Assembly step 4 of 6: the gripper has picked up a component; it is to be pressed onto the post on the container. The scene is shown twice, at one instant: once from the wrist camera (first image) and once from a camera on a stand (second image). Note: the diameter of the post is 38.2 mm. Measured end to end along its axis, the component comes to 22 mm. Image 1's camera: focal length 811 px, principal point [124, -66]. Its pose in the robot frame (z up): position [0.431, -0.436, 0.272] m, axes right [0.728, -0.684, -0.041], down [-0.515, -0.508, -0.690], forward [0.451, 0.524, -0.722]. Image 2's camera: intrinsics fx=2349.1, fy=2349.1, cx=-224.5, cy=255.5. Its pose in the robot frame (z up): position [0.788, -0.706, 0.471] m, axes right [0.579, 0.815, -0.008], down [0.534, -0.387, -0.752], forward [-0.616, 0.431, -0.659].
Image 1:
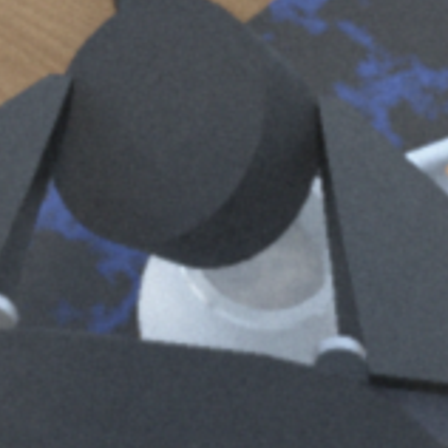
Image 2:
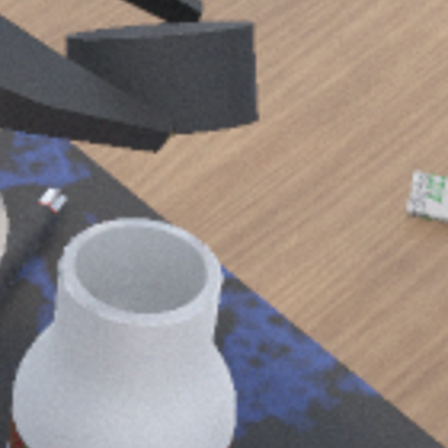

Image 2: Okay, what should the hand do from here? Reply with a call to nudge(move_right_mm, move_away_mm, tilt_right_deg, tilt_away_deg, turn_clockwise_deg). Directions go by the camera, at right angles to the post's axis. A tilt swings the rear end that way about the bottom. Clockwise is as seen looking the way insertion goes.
nudge(-1.3, -11.9, 10, -31, 0)
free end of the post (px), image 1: [262, 234]
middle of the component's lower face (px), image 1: [211, 147]
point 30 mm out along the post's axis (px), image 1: [275, 166]
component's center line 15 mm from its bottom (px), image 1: [170, 123]
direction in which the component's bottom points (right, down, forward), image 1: [0.55, 0.46, 0.70]
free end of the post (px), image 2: [140, 268]
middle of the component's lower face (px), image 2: [164, 125]
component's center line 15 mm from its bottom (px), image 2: [160, 60]
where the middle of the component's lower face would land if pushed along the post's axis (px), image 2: [150, 237]
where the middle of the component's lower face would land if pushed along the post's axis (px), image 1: [206, 226]
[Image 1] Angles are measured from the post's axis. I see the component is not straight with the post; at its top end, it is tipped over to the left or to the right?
It is tipped to the left.
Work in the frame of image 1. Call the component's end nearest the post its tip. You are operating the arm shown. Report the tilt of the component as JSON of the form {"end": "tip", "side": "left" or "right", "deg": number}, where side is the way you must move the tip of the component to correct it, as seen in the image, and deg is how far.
{"end": "tip", "side": "left", "deg": 28.3}
